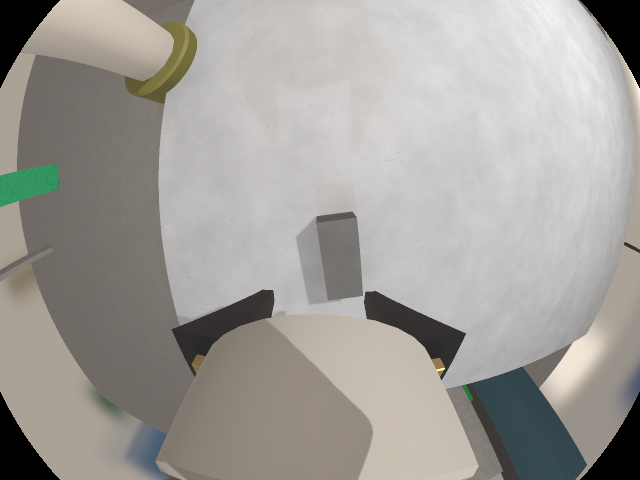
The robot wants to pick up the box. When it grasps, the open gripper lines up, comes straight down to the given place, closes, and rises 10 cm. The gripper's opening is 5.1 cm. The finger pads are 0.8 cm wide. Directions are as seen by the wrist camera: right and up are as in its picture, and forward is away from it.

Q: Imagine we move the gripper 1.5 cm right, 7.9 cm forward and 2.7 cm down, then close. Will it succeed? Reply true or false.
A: false
